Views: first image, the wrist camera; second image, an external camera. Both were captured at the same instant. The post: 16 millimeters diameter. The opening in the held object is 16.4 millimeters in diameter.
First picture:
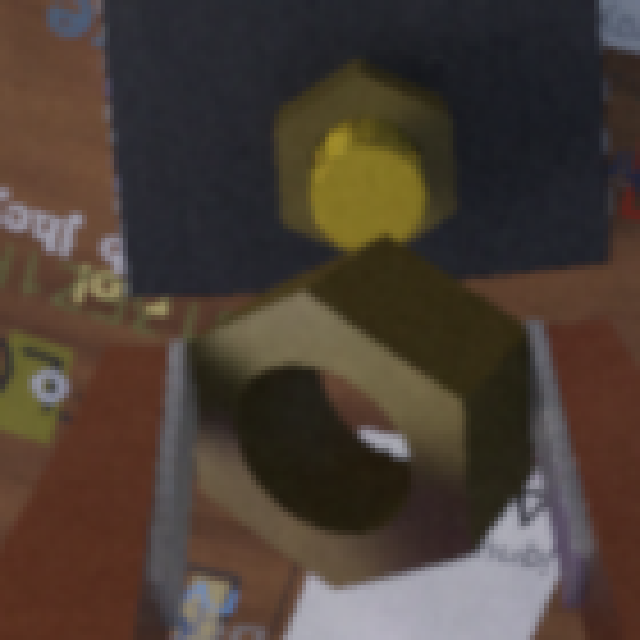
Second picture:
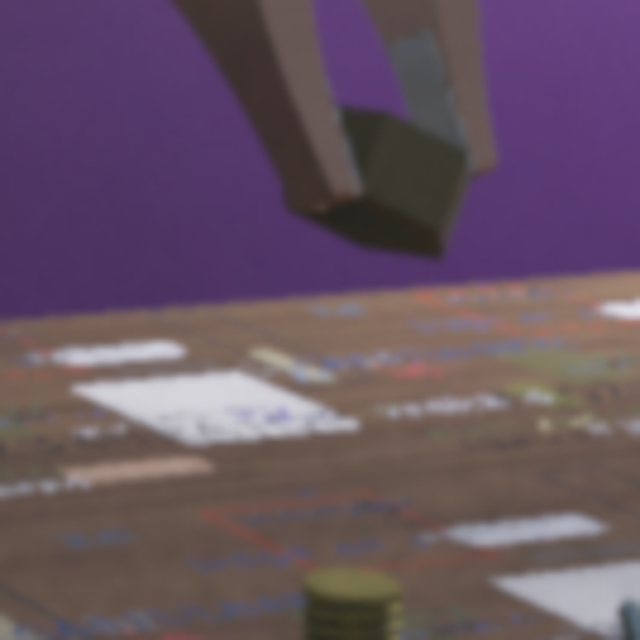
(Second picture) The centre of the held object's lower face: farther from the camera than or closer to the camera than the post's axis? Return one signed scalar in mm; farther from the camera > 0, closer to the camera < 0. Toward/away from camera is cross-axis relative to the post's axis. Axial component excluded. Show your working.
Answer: The second picture: leading end at [361, 222], post at [352, 582]
The first picture: leading end at [399, 381], post at [369, 200]
Let g be the gap along the axis, d the offset away from the second picture's camera, and s the offset to the right in the second picture
s ≈ -0.8 mm
In the second picture it looks 54.0 mm out along the axis: 0.96 g + 0.28 d = 54.0
In the first picture it looks 0.7 mm across the axis (right is positive): -0.83 d - 0.56 s = 0.7
Solving: g = 56.3 mm, d = -0.3 mm
Answer: -0.3
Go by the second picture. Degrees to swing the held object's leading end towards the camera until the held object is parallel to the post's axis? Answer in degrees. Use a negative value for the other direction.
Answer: -27
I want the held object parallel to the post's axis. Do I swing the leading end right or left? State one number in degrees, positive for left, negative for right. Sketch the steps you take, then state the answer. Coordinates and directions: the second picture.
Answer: Leading end at [361, 222]
10 mm back along its center line: [382, 163]
If it were straight, that would be at [364, 157]
The difference has a component of 18.5 px right
At about 6.61 px/mm, that's 18.5 / 6.61 = 2.8 mm
Its back end leans asin(2.8 / 10) = 16° that way, so its leading end points left
Answer: -16
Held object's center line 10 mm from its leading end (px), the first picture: [342, 432]
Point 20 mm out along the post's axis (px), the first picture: [375, 248]
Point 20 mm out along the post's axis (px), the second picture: [357, 455]
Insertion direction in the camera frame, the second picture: [-0.03, 1.00, 0.08]
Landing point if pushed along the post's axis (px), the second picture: [347, 582]
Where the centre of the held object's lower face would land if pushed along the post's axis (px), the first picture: [375, 202]
